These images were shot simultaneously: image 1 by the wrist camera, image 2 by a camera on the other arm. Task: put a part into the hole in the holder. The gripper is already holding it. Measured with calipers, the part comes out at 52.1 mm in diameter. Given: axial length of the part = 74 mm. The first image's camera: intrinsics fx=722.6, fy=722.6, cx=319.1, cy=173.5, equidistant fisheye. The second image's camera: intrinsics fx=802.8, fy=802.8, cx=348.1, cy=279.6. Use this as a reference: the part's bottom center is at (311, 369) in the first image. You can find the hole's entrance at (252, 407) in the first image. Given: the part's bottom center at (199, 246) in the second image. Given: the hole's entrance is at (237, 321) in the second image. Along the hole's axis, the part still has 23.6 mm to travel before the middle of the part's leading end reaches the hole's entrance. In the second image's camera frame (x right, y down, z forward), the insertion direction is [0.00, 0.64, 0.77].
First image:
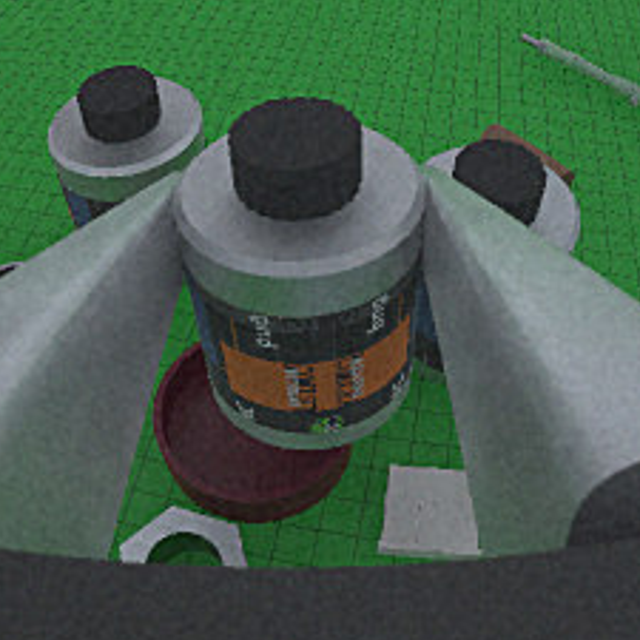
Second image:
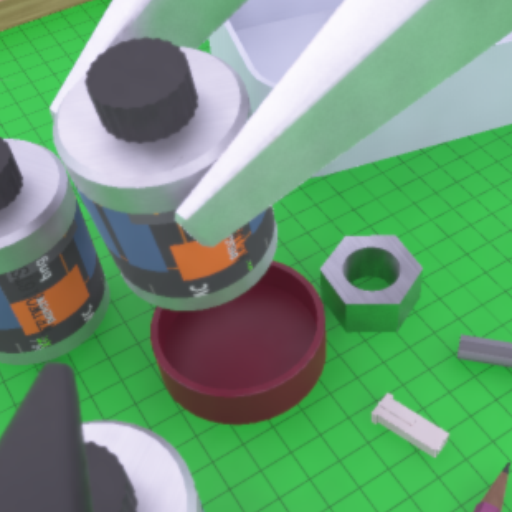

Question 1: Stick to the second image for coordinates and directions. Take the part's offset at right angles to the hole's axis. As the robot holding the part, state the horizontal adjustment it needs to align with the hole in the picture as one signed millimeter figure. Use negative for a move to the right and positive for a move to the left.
-7.6 mm
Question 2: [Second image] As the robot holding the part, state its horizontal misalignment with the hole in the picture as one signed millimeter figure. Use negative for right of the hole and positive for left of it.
+7.6 mm
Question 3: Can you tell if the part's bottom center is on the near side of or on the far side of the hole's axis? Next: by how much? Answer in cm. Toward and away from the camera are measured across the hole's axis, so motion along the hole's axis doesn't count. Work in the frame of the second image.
far side, 1.54 cm
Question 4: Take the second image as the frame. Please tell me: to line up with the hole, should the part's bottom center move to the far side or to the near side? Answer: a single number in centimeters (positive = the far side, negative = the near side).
-1.54
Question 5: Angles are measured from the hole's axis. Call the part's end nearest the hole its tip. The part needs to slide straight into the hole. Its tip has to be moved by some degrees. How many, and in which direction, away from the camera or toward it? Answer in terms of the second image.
5 degrees, toward the camera.
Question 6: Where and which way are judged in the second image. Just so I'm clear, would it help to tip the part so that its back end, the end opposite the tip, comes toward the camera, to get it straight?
No
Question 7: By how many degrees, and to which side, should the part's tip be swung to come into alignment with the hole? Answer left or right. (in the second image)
4 degrees, left
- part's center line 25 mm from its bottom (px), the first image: (306, 304)
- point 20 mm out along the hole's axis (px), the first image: (246, 371)
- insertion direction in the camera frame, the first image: [0.00, 0.73, 0.68]
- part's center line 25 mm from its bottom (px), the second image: (181, 196)
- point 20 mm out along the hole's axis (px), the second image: (230, 283)
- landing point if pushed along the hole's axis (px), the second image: (209, 291)
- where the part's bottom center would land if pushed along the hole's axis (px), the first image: (312, 412)
